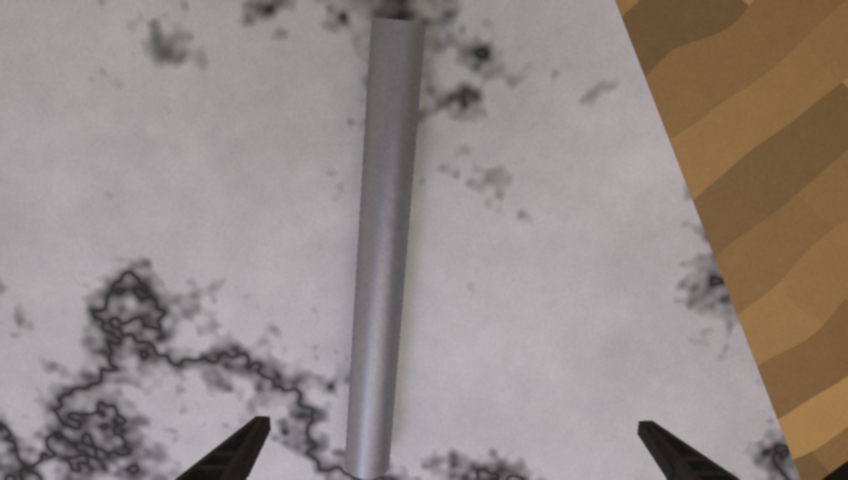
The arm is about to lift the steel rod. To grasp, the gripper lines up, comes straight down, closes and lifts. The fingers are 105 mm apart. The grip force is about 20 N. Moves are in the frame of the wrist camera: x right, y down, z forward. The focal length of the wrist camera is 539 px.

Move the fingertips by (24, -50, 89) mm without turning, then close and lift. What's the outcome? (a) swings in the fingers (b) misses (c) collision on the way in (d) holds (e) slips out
c
